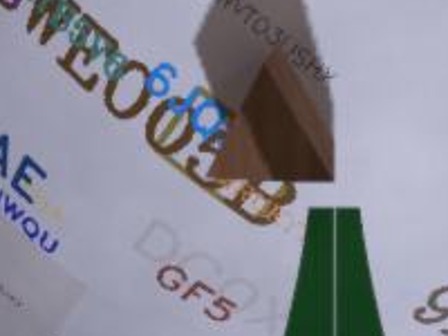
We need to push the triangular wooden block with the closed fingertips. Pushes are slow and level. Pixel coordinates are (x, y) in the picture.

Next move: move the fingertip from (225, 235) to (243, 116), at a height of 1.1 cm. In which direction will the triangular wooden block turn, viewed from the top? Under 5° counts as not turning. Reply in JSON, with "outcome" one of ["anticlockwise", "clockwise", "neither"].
{"outcome": "clockwise"}
